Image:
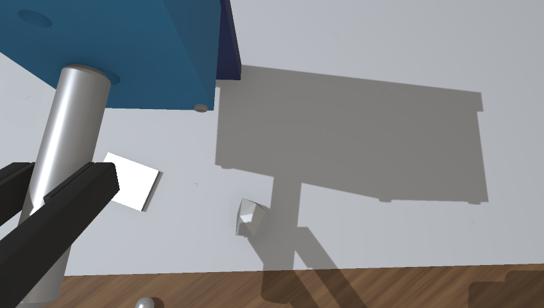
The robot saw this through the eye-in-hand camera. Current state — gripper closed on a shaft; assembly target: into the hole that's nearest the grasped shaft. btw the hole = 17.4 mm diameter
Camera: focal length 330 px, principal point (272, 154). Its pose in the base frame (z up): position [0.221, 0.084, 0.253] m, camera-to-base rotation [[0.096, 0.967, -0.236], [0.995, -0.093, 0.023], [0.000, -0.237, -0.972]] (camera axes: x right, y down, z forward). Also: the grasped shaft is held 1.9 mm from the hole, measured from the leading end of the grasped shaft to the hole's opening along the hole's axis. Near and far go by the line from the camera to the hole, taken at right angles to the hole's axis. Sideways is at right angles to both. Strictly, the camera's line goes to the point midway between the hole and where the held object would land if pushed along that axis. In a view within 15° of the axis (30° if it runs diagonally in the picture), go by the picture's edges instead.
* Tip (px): (88, 72)
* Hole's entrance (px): (97, 75)
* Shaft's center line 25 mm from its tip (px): (72, 133)
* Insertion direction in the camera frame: [0.03, -0.97, 0.24]
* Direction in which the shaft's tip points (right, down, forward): [0.11, -0.97, 0.23]
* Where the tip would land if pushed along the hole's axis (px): (89, 68)
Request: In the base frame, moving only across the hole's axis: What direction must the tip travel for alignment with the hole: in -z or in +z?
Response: -z
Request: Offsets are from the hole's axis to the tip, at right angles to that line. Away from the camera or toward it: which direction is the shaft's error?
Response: Toward the camera.
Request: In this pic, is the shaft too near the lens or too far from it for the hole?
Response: Too near
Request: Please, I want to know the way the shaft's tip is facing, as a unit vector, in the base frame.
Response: [-0.98, 0.21, 0.01]
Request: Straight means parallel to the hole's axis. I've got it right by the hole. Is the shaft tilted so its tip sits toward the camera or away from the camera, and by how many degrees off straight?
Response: Tip toward the camera, 3.0°
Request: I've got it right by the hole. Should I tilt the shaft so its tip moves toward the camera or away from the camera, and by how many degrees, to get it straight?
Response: Tip away from the camera, 3.0°
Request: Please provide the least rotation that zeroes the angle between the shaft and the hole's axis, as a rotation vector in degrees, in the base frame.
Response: [0, 0, 5]
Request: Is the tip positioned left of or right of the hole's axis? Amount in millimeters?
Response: 3.4 mm left
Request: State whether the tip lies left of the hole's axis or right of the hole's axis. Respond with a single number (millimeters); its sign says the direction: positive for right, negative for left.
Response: -3.4
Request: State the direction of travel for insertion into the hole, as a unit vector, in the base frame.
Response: [-0.99, 0.12, 0.00]
